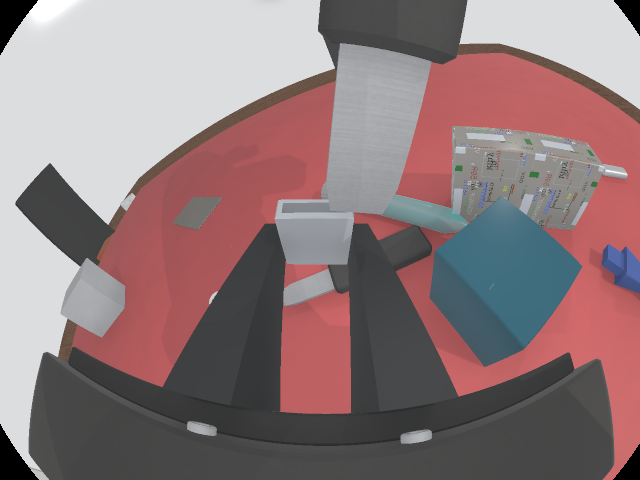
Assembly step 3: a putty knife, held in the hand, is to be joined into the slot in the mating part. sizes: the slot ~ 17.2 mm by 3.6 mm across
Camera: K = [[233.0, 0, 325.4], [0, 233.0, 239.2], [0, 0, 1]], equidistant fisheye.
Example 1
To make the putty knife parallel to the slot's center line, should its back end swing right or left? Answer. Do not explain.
left
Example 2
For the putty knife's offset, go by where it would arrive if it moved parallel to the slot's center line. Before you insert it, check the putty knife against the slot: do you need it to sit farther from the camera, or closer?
Farther
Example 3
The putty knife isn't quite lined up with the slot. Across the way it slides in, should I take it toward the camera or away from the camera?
away
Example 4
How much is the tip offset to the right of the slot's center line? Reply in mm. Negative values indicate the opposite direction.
+10.6
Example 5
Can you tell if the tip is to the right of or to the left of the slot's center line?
right
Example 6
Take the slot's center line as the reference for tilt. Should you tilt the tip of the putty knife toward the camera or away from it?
away
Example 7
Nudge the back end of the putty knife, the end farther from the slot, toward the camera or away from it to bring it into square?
Toward the camera
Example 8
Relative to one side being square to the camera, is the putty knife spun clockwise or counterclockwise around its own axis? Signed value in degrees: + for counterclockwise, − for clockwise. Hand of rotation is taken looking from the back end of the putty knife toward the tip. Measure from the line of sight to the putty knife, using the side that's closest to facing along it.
+14
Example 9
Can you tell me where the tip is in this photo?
[356, 211]
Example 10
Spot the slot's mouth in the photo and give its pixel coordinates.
[314, 207]
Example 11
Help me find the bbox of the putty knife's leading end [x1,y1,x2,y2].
[329, 207, 382, 214]
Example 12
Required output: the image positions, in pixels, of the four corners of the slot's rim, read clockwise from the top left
[283, 203], [346, 202], [347, 212], [281, 212]
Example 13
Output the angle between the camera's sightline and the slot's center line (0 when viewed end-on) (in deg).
43°
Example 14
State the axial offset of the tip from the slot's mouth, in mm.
3.9 mm
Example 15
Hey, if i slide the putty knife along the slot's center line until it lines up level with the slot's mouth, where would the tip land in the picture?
[355, 221]
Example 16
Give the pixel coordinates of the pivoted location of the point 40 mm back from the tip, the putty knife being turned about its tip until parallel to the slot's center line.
[378, 26]
